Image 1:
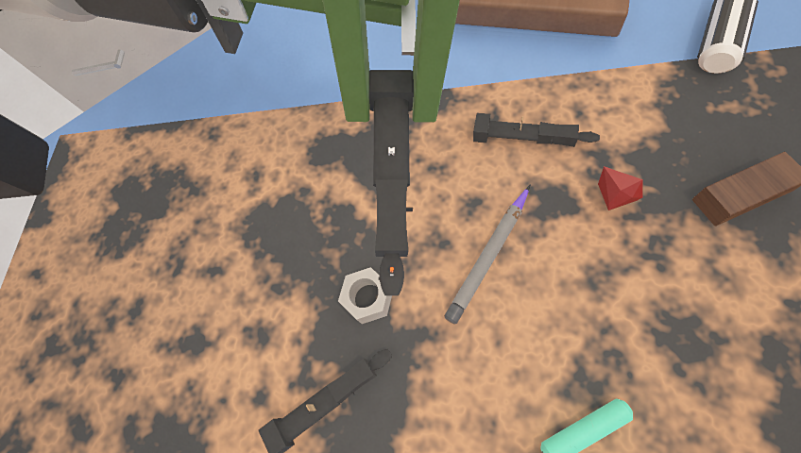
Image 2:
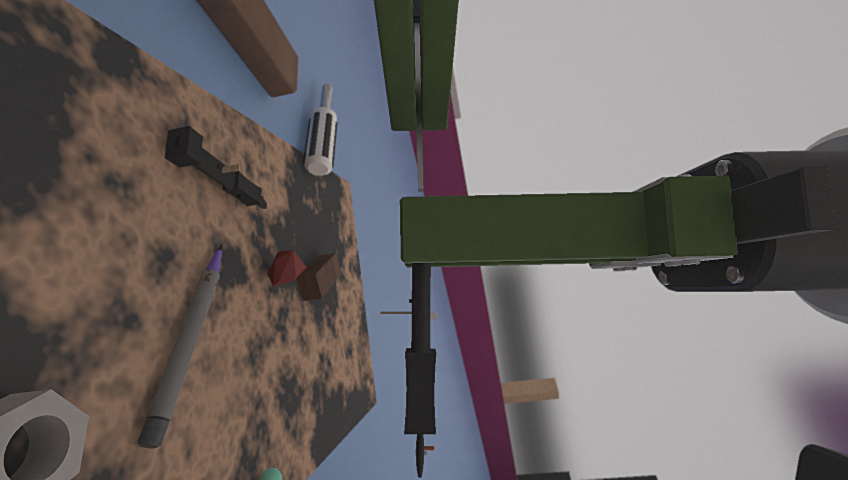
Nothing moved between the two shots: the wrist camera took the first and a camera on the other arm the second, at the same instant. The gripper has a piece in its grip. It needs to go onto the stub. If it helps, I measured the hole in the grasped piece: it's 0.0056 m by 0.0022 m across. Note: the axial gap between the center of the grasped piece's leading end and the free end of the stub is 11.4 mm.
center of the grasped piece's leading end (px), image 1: [391, 79]
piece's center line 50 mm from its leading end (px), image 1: [391, 215]
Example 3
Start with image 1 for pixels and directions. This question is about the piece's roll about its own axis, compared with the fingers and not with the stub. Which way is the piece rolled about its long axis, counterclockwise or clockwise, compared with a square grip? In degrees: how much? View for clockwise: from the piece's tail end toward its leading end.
0°
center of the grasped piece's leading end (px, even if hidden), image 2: [421, 220]
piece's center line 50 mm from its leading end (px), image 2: [420, 385]
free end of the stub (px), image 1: [408, 53]
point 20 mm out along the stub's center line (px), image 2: [421, 250]
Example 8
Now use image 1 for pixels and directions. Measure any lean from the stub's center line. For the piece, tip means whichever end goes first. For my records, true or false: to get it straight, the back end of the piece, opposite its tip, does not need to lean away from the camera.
True
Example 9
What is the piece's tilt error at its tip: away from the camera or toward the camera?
The tip is off by 2° toward the camera.
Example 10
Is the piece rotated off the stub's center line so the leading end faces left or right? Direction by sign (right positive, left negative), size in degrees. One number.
0
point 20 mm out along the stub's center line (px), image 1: [409, 101]
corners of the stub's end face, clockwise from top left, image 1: [401, 51], [416, 52], [415, 55], [401, 55]
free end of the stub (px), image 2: [420, 190]
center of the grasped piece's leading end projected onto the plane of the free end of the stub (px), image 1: [391, 53]
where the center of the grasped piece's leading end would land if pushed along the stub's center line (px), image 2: [420, 185]
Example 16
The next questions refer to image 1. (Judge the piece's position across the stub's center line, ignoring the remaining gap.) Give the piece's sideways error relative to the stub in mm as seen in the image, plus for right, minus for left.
-6 mm
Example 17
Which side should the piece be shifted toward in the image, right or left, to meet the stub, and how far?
Right, 6 mm
